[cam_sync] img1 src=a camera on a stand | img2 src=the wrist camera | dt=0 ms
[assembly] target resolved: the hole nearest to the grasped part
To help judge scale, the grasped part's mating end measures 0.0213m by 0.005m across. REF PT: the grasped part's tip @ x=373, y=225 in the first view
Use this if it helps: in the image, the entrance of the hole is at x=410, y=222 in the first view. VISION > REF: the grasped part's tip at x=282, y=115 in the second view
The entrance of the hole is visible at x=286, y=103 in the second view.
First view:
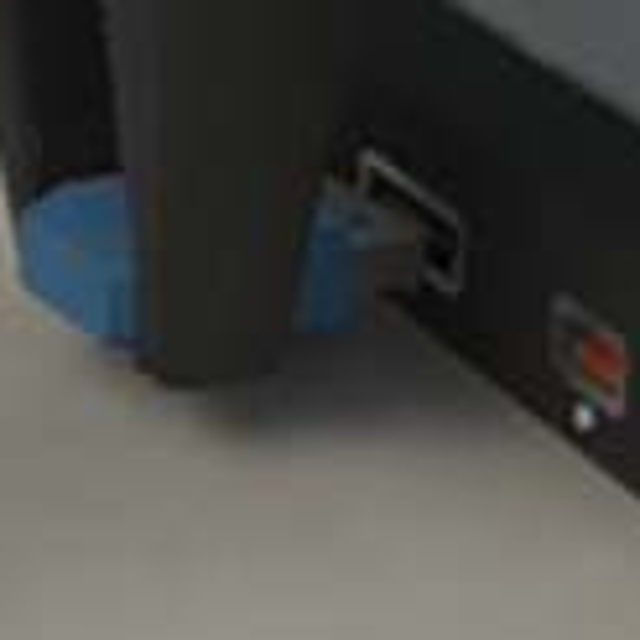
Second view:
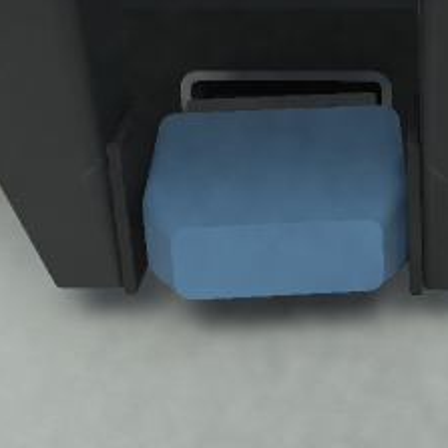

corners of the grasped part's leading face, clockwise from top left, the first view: x=321, y=169, x=429, y=231, x=427, y=282, x=319, y=218
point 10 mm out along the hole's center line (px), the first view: x=315, y=234
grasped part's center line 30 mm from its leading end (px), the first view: x=97, y=270
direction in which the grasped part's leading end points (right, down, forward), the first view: [0.91, -0.23, 0.35]
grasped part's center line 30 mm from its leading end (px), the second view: x=279, y=240
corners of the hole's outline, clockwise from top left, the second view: x=189, y=80, x=381, y=80, x=382, y=126, x=194, y=126
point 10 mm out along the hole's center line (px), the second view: x=276, y=139
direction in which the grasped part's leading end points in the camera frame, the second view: [-0.09, -0.43, 0.90]
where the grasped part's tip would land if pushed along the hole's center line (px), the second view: x=286, y=102
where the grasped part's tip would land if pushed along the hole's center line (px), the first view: x=410, y=220
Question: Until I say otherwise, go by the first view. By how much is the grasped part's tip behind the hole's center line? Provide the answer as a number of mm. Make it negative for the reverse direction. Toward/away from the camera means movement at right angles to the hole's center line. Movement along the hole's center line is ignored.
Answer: 0.0
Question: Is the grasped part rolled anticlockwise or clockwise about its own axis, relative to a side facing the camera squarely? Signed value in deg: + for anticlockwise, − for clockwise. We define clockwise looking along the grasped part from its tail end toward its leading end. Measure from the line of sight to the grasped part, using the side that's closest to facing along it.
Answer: -20.8
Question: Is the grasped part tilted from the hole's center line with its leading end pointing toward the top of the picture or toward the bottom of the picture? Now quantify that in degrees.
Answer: up, 1.8°
